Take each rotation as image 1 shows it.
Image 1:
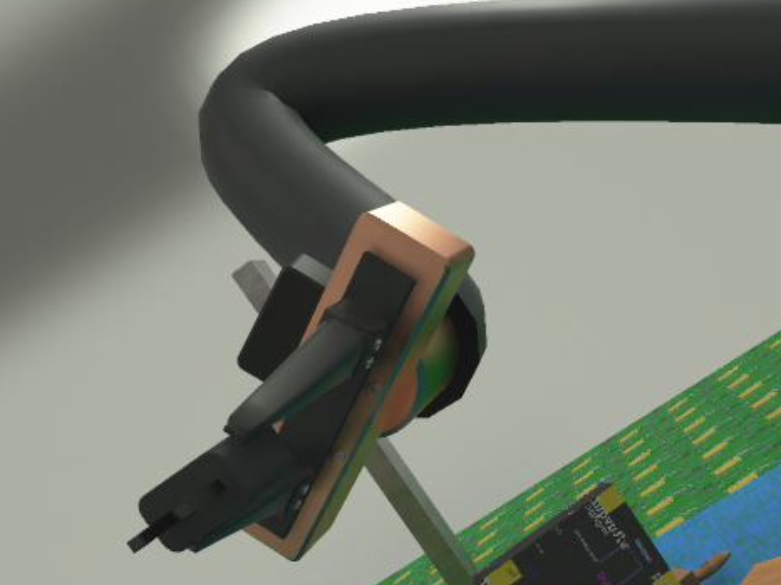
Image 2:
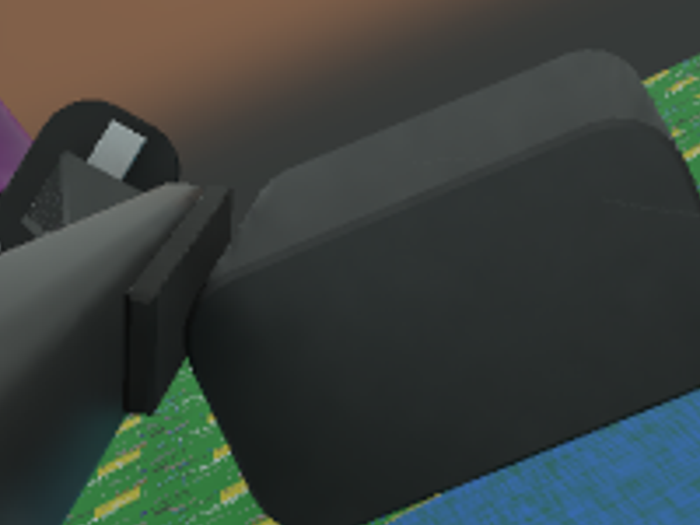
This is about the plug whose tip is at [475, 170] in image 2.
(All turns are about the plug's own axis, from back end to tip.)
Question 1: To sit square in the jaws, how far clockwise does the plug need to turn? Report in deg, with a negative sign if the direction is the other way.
-26
